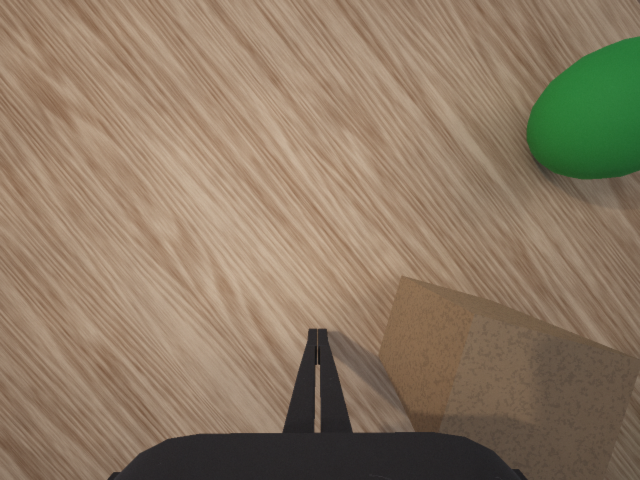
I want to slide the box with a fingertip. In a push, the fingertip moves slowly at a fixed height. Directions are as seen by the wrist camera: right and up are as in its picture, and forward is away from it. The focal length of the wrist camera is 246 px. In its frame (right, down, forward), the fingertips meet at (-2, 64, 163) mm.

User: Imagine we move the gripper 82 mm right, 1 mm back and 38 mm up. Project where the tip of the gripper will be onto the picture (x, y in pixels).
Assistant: (441, 279)

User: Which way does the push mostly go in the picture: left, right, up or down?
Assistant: right

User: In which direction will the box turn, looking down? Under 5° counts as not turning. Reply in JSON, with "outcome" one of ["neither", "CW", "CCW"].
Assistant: {"outcome": "CW"}

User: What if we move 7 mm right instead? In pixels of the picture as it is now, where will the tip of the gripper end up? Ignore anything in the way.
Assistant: (328, 336)

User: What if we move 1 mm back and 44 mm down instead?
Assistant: (317, 403)
